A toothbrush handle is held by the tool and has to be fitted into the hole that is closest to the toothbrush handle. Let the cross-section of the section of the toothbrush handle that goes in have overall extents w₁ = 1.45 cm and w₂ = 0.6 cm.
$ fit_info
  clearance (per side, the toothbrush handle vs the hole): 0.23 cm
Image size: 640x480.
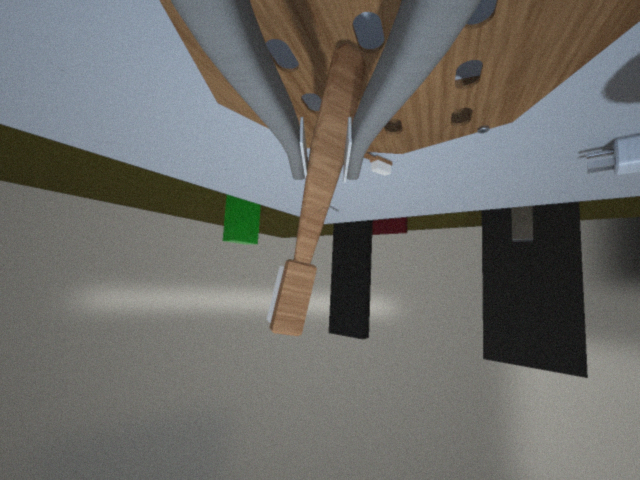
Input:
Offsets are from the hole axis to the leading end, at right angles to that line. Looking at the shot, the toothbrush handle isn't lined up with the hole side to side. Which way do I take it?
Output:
Right
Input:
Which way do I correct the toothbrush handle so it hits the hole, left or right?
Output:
right
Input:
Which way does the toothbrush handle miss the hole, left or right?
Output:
left
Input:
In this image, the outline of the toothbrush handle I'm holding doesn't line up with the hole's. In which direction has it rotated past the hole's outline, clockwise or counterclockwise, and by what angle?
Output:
Counterclockwise, 43°.
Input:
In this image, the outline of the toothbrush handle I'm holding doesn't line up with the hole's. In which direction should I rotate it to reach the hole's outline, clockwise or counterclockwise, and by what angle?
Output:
Clockwise, 43°.
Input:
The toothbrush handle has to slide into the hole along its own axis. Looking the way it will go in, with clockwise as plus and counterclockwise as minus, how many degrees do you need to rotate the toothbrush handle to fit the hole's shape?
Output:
+43°
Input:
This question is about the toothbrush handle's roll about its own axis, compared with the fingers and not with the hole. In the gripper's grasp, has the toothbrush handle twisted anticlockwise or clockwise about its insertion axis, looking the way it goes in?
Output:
Clockwise
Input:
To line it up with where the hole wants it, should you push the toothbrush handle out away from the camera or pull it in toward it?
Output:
Pull in
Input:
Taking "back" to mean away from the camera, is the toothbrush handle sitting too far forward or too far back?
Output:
too far back
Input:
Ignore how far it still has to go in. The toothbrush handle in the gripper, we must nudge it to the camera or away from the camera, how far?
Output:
To the camera, 2.5 mm.
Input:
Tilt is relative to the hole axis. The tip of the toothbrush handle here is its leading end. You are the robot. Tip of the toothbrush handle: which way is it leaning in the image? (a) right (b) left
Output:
a
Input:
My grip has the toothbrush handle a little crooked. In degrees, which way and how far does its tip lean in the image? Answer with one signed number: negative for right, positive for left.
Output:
-10°
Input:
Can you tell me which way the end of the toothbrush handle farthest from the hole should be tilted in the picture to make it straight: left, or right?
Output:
Right
